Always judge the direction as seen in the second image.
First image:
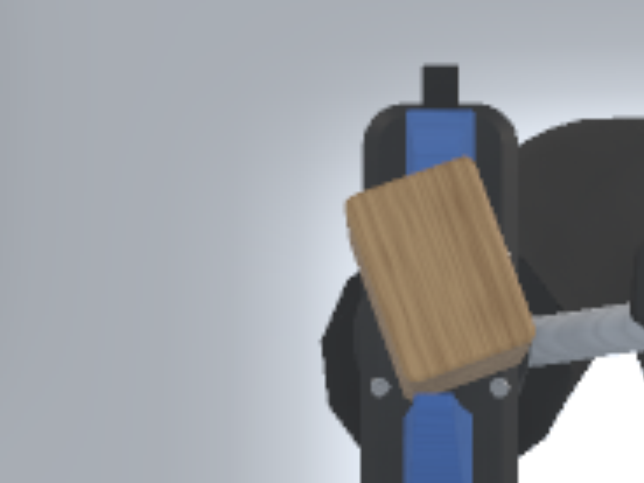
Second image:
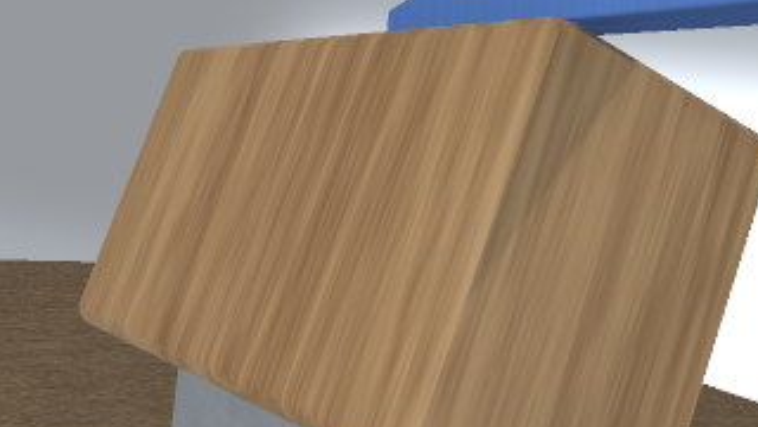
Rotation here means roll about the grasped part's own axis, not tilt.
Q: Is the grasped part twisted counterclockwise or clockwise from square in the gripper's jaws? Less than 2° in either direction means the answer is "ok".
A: clockwise

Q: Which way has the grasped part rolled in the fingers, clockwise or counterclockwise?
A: clockwise
